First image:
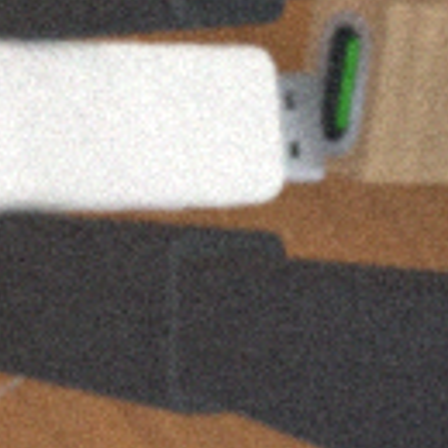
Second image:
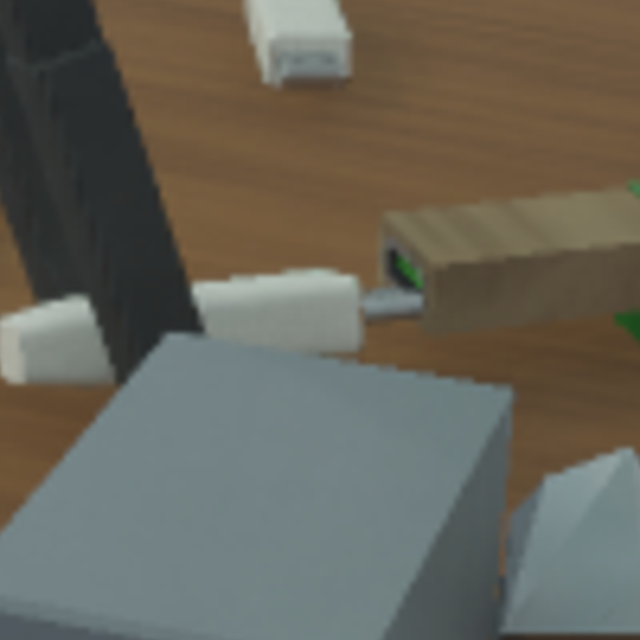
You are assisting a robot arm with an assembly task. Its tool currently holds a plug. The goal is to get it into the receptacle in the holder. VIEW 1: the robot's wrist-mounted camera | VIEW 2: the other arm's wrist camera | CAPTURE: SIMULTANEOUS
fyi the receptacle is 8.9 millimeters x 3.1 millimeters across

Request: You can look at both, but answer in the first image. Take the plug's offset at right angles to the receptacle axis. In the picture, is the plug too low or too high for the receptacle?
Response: It's too low in the picture.

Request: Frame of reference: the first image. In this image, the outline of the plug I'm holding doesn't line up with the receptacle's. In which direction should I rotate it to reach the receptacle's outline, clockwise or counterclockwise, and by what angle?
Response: Clockwise, 18°.

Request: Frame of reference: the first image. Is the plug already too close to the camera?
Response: No

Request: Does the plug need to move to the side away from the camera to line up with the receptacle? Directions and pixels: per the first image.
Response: No

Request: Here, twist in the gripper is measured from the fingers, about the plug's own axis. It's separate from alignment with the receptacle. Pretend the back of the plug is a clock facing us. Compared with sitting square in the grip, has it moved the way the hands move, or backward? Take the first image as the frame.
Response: It has moved backward, 7°.

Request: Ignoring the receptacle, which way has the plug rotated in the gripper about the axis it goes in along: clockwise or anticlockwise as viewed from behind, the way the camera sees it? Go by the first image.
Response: anticlockwise
